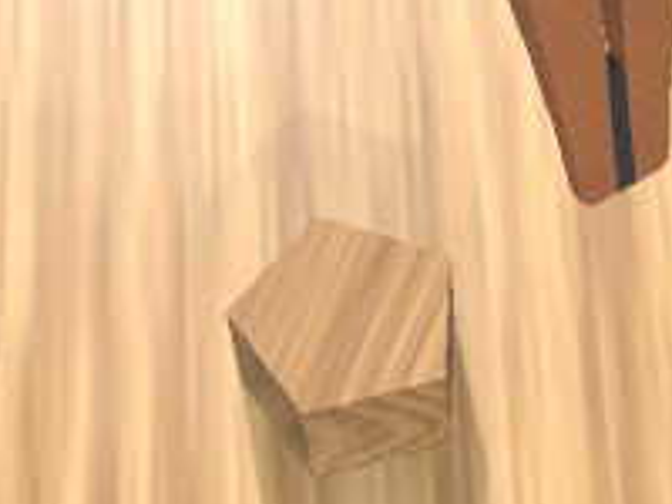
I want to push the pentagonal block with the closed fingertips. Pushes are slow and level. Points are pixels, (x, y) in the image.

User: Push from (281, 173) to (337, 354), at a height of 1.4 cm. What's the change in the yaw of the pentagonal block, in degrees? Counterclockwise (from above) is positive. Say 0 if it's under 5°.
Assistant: 0
